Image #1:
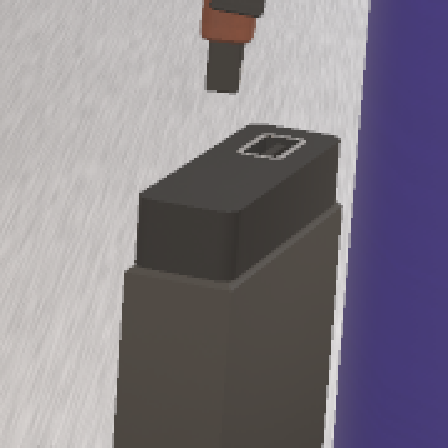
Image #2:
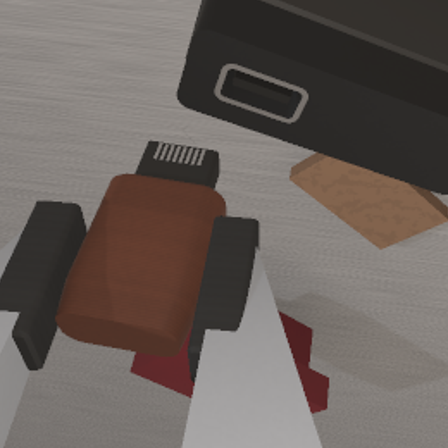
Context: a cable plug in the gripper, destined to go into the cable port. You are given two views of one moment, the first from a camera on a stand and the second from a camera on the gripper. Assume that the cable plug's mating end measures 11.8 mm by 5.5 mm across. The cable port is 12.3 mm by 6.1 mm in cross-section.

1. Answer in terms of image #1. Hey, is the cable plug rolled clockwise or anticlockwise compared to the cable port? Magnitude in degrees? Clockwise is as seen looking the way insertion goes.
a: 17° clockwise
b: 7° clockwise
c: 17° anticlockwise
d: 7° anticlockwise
c
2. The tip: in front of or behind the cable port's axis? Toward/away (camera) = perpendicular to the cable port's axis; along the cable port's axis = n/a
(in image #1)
behind
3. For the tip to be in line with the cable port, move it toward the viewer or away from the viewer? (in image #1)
toward
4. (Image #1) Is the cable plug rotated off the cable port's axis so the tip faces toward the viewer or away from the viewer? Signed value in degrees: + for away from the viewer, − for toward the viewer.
-3
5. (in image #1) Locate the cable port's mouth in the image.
x=272, y=146
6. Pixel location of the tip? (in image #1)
x=223, y=85
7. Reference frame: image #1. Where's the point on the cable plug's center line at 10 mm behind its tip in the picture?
x=228, y=27
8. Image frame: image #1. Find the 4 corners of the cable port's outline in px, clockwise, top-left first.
x=241, y=152, x=267, y=135, x=302, y=140, x=276, y=158
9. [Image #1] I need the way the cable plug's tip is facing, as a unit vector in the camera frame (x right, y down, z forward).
[-0.11, 0.98, 0.16]
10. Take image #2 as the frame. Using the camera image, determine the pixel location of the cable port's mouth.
x=261, y=94
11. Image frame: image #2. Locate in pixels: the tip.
x=184, y=156
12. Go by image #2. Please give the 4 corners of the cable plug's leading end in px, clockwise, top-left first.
x=148, y=139, x=219, y=150, x=220, y=173, x=152, y=162
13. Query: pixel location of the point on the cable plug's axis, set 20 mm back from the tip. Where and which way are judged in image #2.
x=148, y=253
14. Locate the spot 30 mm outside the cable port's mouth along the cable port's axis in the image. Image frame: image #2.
x=228, y=247
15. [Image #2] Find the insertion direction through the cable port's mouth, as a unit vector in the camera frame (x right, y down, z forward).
[0.12, -0.80, 0.58]
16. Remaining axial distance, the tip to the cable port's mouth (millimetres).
7 mm
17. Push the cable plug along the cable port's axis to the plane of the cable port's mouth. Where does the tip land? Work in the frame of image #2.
x=193, y=128
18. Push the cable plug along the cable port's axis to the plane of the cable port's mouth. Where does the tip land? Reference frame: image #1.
x=220, y=123
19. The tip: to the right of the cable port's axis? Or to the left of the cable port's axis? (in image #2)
left
